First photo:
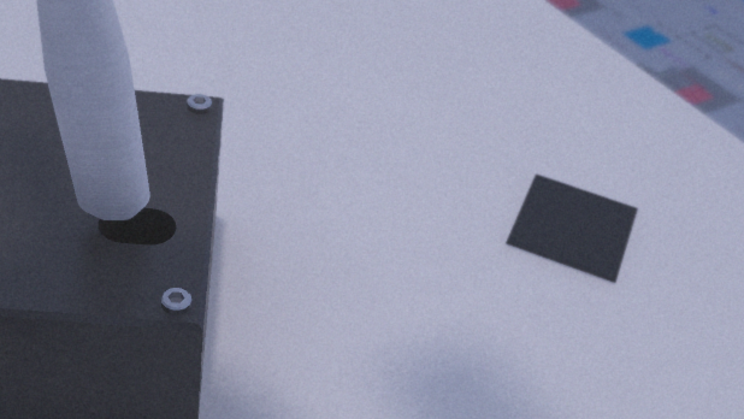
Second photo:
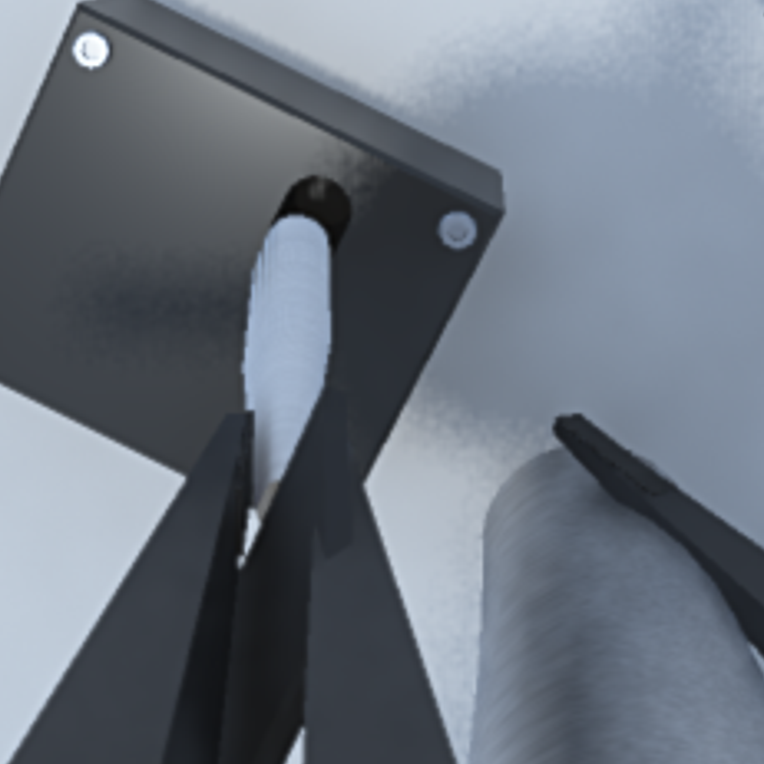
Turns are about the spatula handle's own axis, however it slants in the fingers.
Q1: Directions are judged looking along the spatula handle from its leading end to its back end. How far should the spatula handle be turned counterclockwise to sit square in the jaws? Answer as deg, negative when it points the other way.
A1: -23

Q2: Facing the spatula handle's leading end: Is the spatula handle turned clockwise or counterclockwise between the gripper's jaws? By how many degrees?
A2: 23° counterclockwise
